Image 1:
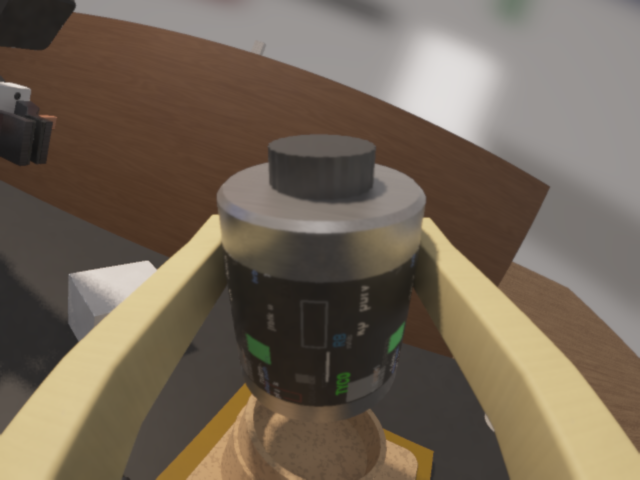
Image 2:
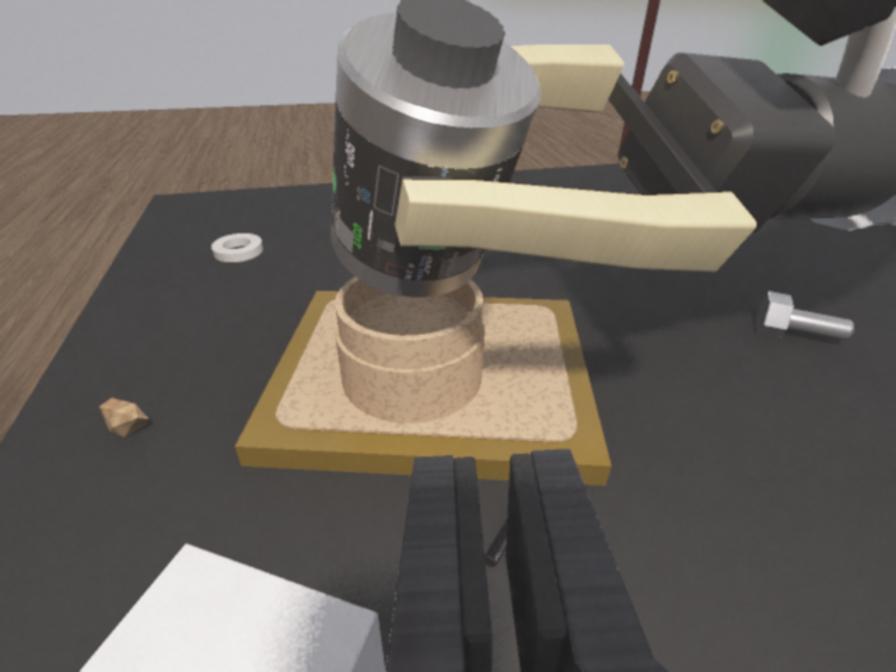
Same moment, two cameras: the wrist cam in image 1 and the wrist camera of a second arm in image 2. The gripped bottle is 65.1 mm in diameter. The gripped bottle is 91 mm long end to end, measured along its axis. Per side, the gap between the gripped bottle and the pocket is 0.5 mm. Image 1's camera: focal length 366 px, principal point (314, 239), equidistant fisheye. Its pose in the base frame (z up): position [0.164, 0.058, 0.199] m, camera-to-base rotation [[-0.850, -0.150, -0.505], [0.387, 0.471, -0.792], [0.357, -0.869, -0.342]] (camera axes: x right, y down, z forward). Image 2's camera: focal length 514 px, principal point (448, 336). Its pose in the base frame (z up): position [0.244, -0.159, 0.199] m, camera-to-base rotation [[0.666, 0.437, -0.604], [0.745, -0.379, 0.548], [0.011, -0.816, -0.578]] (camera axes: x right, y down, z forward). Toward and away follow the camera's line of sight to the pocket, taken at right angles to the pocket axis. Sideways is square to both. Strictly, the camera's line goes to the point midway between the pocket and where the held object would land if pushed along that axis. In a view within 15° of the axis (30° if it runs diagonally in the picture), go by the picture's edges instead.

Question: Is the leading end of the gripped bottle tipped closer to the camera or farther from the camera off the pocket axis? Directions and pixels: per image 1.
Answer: farther

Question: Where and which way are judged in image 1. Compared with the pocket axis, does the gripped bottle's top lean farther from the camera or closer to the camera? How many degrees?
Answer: closer, 13 deg

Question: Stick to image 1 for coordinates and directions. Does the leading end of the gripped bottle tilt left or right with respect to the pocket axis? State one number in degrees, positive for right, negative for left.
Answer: 17
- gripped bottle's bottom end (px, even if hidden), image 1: (318, 362)
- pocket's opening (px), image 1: (319, 426)
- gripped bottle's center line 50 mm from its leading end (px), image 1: (320, 261)
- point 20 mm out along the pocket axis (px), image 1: (335, 401)
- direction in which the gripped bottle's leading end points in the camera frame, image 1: [0.00, 0.89, 0.45]
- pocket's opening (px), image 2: (409, 297)
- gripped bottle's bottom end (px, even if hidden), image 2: (407, 242)
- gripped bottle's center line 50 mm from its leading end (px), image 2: (427, 140)
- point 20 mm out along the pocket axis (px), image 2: (408, 261)
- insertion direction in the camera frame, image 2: [-0.01, 0.82, 0.58]
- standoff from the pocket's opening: 37 mm
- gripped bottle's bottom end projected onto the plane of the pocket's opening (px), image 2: (410, 313)
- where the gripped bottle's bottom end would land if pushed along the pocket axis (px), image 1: (290, 414)

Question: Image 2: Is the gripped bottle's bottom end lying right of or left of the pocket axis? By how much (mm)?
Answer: 0 mm

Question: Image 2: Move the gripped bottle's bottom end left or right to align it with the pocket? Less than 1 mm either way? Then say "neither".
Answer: neither
